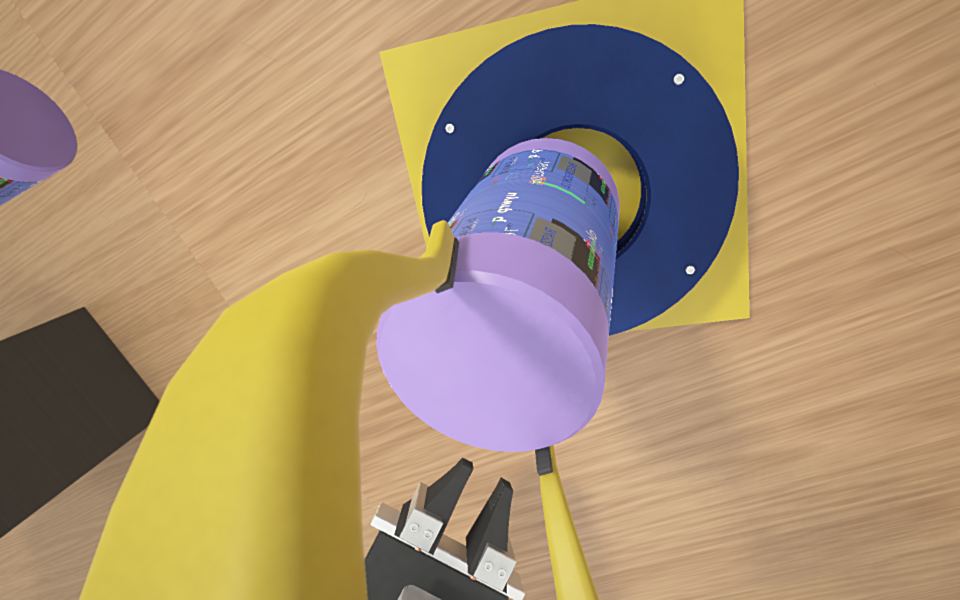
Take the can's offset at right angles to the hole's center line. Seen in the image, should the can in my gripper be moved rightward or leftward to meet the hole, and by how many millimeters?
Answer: Rightward, 12.8 mm
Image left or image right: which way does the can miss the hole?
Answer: Image left
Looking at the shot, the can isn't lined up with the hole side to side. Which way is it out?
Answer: Left
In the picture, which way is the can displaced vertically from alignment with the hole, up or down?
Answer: Up
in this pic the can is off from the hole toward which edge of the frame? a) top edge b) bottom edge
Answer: a
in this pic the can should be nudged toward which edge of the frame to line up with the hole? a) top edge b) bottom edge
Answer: b
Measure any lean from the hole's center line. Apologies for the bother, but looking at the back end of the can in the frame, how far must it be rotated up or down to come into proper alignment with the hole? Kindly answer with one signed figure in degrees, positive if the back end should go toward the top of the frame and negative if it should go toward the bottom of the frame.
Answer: +13°
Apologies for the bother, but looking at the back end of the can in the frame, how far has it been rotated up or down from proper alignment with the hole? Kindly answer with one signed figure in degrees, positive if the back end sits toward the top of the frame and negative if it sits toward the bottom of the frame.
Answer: -13°
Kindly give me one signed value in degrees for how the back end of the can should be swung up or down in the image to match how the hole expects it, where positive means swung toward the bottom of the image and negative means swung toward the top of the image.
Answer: -13°
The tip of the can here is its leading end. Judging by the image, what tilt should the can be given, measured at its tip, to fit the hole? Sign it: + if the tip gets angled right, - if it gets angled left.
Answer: -6°
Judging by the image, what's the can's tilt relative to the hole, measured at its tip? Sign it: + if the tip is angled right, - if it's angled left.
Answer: 6°
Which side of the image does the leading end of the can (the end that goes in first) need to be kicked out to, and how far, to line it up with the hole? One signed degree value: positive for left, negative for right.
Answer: 6°
